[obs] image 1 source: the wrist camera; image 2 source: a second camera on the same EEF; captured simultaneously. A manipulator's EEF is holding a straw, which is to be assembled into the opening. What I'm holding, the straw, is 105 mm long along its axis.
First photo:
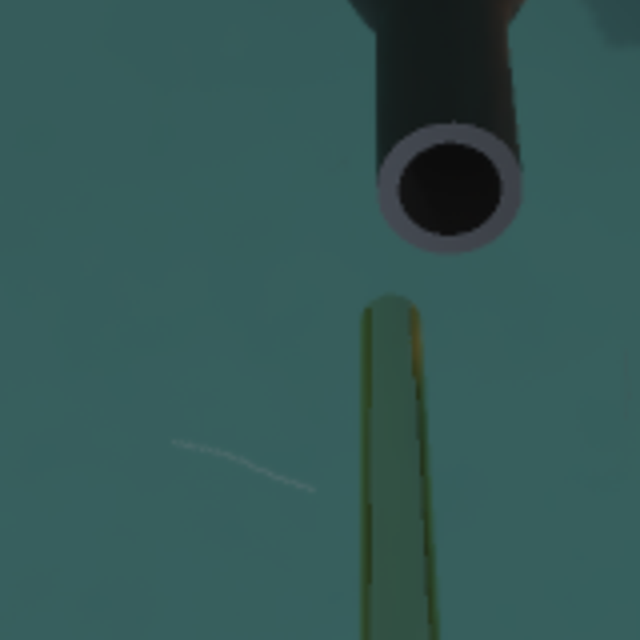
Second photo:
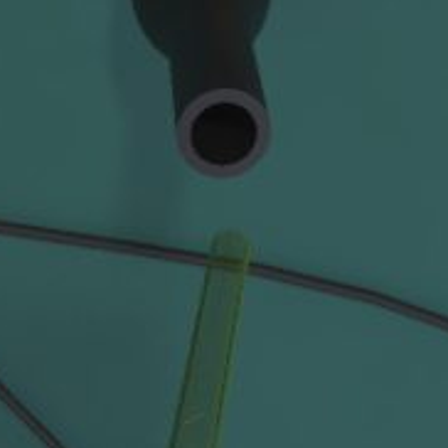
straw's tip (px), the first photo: [391, 323]
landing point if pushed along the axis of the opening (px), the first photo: [389, 191]
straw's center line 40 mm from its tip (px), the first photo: [398, 567]
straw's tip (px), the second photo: [230, 247]
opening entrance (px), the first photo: [450, 189]
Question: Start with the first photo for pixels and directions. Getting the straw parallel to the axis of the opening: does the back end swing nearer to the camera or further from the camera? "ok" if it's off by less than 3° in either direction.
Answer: further
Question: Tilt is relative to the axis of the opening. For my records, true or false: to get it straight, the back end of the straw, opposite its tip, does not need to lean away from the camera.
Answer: False
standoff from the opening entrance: 21.5 mm
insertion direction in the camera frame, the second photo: [0.00, -0.61, 0.80]
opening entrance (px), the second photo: [223, 134]
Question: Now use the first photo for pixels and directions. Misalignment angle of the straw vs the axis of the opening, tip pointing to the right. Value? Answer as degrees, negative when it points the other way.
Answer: -1
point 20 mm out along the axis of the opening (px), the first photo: [456, 312]
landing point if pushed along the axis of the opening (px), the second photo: [219, 170]
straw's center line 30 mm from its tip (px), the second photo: [206, 377]
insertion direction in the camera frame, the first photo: [0.00, -0.61, 0.80]
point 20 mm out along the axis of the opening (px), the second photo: [234, 203]
